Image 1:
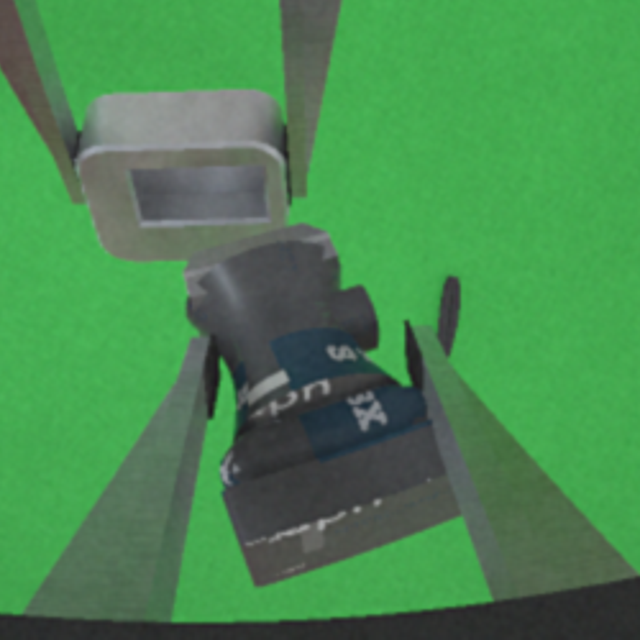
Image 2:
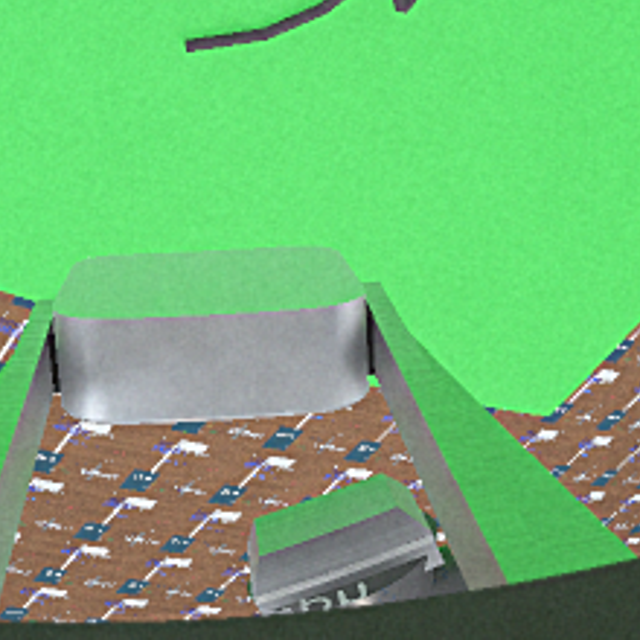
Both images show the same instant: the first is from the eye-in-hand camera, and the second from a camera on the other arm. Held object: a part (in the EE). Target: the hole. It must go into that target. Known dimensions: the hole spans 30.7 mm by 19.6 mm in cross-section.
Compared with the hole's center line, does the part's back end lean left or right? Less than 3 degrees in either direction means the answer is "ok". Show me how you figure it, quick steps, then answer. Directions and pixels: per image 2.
Tip at (323, 513)
10 mm back along its center line: (343, 559)
If it were straight, that would be at (325, 562)
The difference has a component of 17.3 px right
At about 5.93 px/mm, that's 17.3 / 5.93 = 2.9 mm
Its back end leans asin(2.9 / 10) = 17° that way, so its tip points left
=> Right
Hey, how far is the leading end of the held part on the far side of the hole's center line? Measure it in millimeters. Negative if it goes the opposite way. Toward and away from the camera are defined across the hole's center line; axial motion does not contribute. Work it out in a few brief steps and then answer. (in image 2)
Image 2: tip at (323, 513), hole at (237, 382)
Image 1: tip at (251, 259), hole at (199, 197)
Let g be the gap along the axis, d the offset away from image 2's camera, and s the offset to the right in image 2
s ≈ 13.0 mm
In image 2 it looks 24.0 mm out along the axis: 0.94 g - 0.34 d + 0.01 s = 24.0
In image 1 it looks 12.6 mm out along the axis: 0.77 g + 0.62 d - 0.13 s = 12.6
Solving: g = 23.3 mm, d = -5.9 mm
=> -5.9
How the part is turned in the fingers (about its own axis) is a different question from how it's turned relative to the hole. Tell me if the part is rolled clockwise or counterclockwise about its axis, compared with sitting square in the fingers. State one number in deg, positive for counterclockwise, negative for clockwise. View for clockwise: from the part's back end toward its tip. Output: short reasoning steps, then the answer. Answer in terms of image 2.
Across its tip, its midline runs from (256, 536) to (389, 489)
Square in the fingers, that would run from (256, 536) to (389, 488)
So it's rolled about 0°
=> 0
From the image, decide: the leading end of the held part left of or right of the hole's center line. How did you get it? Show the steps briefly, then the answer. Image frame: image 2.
Tip at (323, 513), hole at (237, 382)
Gap along the axis ≈ 23.2 mm
Pushed straight in, it lands at (317, 390)
Its miss has a component of 79.6 px right
Scale that way ≈ 6.13 px/mm
Offset = 79.6 / 6.13 = 13.0 mm
=> Right
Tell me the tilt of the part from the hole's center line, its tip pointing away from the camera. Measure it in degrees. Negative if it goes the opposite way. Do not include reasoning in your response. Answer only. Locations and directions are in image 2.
1
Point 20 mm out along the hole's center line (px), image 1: (196, 266)
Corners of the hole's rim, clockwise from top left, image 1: (128, 172), (261, 167), (267, 220), (142, 224)
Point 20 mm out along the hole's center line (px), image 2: (244, 486)
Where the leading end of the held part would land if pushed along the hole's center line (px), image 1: (250, 177)
